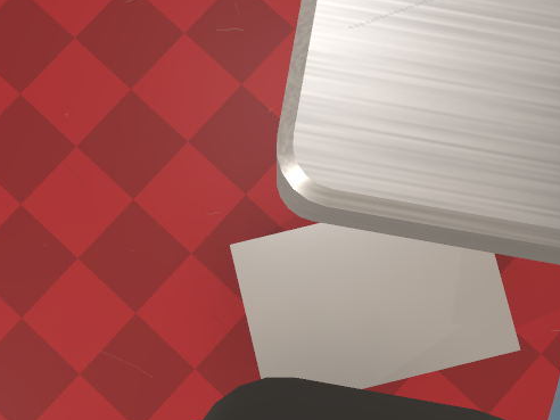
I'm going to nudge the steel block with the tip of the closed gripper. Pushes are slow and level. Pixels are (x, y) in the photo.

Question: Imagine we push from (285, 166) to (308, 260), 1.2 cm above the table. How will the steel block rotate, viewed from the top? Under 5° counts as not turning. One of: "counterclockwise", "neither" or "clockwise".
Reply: counterclockwise
